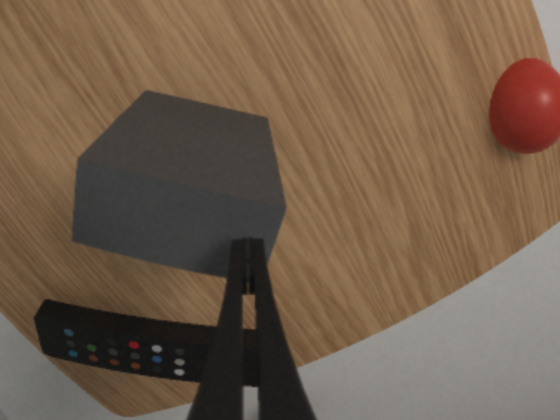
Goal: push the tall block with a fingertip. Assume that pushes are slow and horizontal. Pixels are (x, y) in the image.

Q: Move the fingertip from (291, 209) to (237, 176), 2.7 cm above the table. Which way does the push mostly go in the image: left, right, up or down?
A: left

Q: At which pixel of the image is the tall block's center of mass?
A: (189, 167)

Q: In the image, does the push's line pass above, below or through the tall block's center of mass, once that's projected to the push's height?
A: Through it

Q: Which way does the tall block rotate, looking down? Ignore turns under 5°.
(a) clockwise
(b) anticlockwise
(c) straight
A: c
